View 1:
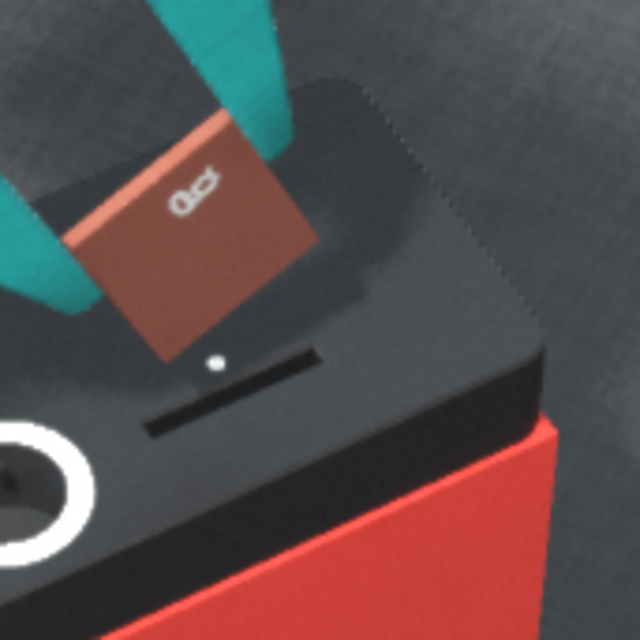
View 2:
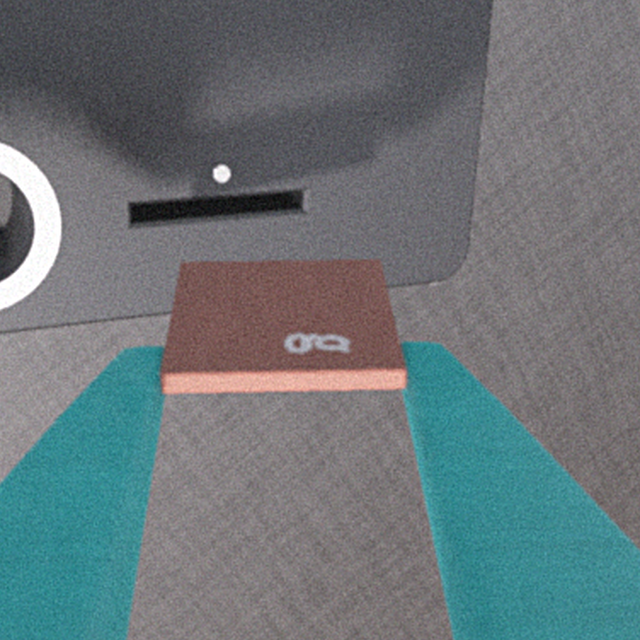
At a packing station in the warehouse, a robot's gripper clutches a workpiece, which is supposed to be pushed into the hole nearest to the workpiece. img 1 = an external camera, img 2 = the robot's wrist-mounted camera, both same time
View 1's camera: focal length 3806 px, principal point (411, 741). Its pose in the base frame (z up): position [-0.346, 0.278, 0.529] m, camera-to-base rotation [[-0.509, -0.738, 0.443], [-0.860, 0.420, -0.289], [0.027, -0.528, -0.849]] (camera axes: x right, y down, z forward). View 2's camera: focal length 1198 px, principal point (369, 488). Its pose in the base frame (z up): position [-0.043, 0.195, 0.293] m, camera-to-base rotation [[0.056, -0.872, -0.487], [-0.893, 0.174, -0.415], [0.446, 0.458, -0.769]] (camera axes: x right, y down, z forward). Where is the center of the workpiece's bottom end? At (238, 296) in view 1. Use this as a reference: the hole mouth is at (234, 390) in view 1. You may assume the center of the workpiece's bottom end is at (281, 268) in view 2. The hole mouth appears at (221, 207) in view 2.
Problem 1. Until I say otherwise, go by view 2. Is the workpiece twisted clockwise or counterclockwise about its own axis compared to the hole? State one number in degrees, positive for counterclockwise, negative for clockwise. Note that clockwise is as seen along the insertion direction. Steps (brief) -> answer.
Across its leading end, its midline runs from (181, 269) to (380, 267)
Matched to the hole, that would run from (181, 264) to (379, 271)
So it's rolled about 3° counterclockwise
So: 3
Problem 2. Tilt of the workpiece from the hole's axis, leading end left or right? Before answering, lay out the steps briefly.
Leading end at (281, 268)
30 mm back along its center line: (284, 373)
If it were straight, that would be at (396, 361)
The difference has a component of 104.7 px left
At about 9.18 px/mm, that's 104.7 / 9.18 = 11.4 mm
Its tail end leans asin(11.4 / 30) = 22° that way, so its leading end points right
So: Right
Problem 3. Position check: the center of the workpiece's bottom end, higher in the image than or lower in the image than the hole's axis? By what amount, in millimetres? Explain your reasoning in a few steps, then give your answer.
Leading end at (281, 268), hole at (221, 207)
Gap along the axis ≈ 20.5 mm
Pushed straight in, it lands at (221, 219)
Its miss has a component of 11.7 px toward the bottom of the picture
Scale that way ≈ 7.32 px/mm
Offset = 11.7 / 7.32 = 1.6 mm
So: Lower, 1.6 mm
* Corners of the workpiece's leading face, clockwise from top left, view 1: (157, 352), (311, 229), (320, 240), (166, 364)
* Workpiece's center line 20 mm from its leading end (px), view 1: (181, 224)
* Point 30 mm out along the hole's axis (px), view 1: (231, 237)
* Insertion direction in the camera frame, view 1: [-0.03, 0.53, 0.85]
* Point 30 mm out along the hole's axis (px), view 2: (313, 281)
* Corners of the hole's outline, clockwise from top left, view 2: (131, 205), (305, 192), (304, 210), (132, 224)
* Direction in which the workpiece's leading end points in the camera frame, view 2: [-0.07, -0.51, 0.86]
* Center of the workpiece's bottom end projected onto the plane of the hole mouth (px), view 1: (240, 398)
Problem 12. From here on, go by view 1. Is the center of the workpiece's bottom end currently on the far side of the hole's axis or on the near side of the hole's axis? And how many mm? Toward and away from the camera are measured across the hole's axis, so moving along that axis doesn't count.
Near side, 1.4 mm
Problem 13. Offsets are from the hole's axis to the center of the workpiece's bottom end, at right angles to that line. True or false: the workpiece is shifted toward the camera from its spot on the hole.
True
